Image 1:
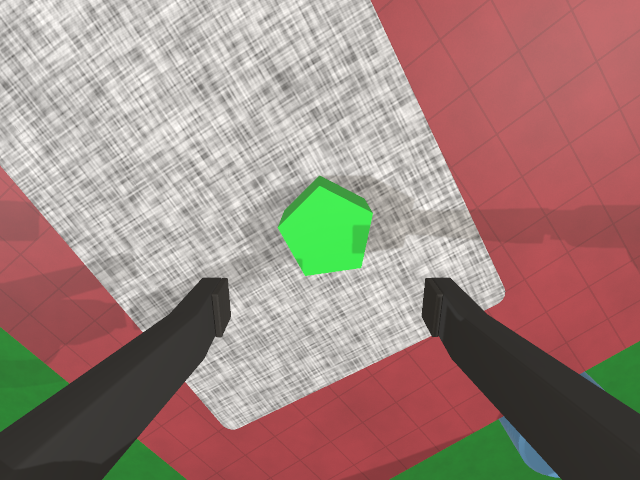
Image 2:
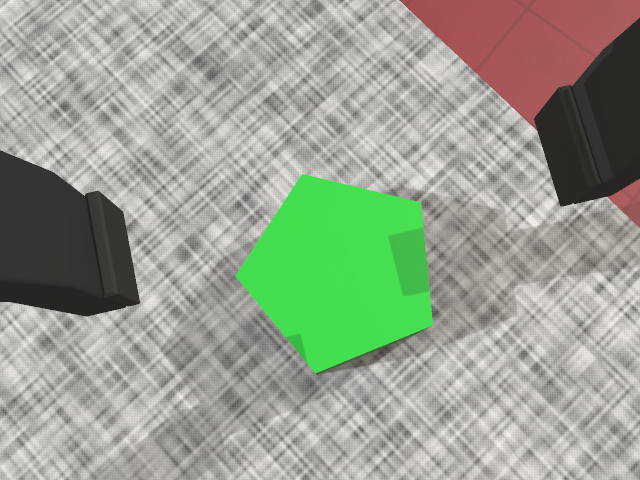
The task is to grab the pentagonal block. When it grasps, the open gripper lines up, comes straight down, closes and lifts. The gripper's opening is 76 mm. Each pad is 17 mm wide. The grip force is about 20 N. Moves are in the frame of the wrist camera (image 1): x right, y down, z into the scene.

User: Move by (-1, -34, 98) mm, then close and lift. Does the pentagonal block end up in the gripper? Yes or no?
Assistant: Yes

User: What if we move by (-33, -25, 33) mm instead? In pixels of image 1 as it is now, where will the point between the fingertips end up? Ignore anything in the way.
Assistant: (257, 234)

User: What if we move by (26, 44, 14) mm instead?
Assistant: (387, 394)

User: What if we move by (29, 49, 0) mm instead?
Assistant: (399, 422)

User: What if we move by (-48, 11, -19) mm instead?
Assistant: (186, 339)
